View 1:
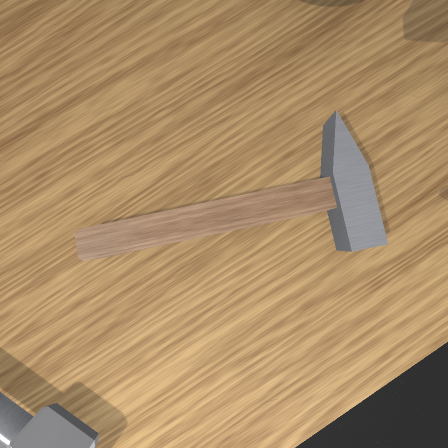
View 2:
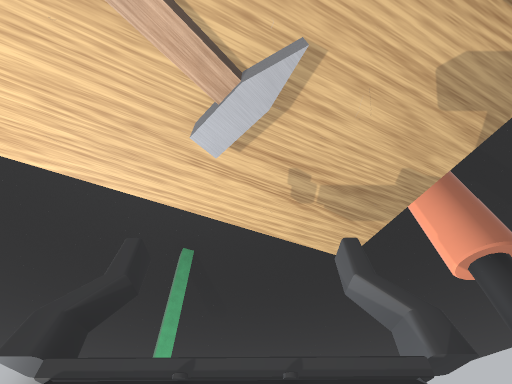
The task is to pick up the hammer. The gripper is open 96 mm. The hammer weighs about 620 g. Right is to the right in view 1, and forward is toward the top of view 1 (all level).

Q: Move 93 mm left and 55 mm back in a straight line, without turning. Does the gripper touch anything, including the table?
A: No
